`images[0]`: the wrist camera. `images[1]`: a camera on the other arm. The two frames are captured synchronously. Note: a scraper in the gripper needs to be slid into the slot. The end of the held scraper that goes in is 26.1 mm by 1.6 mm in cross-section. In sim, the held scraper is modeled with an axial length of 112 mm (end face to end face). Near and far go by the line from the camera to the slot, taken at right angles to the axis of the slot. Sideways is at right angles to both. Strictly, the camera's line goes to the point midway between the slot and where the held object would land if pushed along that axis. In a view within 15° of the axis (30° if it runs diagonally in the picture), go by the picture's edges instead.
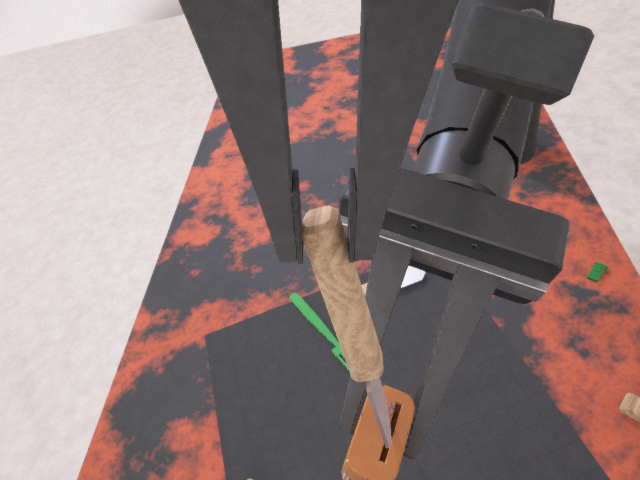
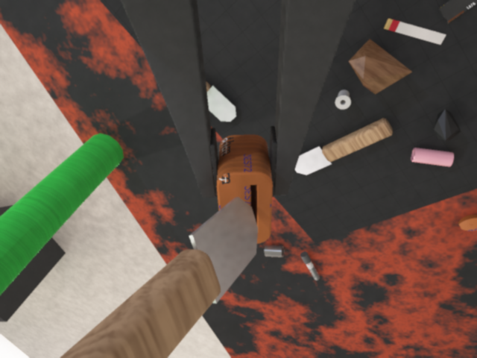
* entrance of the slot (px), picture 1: (391,431)
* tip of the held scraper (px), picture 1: (390,434)
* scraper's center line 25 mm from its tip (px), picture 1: (377,395)
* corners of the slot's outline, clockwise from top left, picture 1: (396,402), (401,404), (385,462), (379,460)
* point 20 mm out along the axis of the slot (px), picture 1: (398,417)
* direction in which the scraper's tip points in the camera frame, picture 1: [0.29, 0.85, 0.44]
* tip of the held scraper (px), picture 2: (254,217)
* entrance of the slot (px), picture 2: (253,210)
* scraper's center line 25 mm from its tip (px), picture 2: (225,246)
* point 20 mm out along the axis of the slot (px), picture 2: (256,245)
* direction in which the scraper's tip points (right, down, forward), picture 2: [0.46, -0.34, 0.82]
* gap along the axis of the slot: 0.23 cm
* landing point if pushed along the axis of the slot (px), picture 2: (253,214)
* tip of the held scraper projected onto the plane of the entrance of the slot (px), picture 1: (389,436)
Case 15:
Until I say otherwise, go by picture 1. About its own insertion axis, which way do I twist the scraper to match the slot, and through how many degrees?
Clockwise, through 20.4 degrees.
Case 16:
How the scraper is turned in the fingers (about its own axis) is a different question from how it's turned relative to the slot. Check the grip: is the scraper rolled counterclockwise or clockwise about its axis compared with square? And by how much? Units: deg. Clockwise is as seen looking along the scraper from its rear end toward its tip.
4.5° clockwise
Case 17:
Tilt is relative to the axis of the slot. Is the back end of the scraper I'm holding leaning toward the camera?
No.
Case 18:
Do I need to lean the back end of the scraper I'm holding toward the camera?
Yes.
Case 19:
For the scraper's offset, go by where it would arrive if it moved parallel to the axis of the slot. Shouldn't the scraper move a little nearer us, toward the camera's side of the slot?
No
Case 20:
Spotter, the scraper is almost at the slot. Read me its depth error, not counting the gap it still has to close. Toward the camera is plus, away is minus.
+2.2 mm
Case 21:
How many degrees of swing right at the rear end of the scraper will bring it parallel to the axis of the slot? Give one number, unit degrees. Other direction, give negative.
29.7
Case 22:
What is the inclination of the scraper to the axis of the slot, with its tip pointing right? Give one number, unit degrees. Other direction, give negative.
29.7
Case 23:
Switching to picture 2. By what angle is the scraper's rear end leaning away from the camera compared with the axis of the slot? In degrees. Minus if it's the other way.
-17.2
